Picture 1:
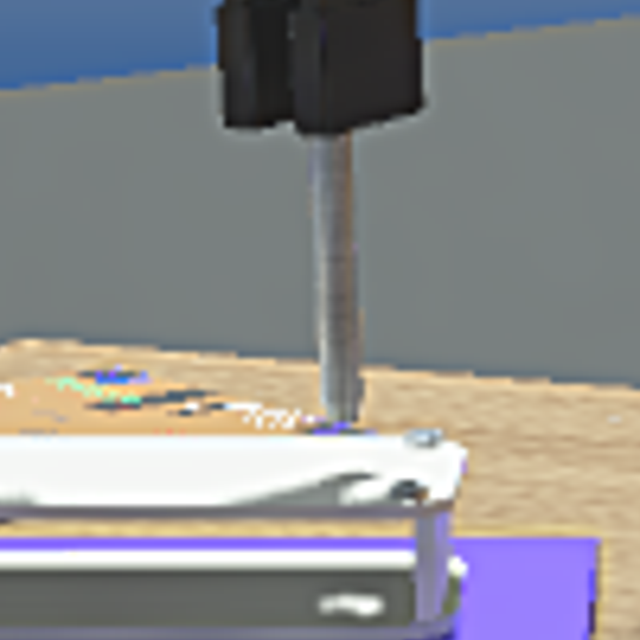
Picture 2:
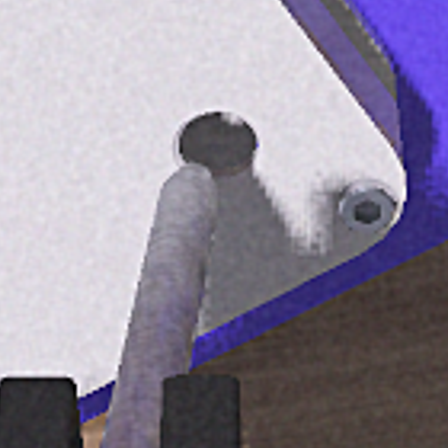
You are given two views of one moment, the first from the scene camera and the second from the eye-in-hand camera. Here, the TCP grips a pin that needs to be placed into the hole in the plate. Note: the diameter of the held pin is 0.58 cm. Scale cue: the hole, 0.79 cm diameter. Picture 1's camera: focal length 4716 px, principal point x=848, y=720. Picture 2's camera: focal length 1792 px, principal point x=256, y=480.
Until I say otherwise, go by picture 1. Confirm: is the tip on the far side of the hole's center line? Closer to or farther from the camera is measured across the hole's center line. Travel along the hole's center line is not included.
Yes

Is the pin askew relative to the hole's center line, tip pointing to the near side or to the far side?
Near side

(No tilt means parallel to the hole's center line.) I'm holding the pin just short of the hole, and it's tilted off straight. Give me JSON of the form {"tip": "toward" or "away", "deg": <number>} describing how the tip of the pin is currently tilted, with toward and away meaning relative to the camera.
{"tip": "toward", "deg": 7}

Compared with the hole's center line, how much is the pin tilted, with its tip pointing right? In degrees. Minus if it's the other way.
1

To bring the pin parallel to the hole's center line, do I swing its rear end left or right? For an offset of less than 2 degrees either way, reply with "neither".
neither
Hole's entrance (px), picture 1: x=351, y=475
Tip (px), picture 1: x=343, y=424
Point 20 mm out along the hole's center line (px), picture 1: x=348, y=326
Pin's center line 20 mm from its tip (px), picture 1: x=336, y=273
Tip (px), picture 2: x=193, y=178
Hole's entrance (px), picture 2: x=218, y=149
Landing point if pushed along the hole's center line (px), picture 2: x=195, y=137
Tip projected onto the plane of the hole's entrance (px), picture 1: x=344, y=471
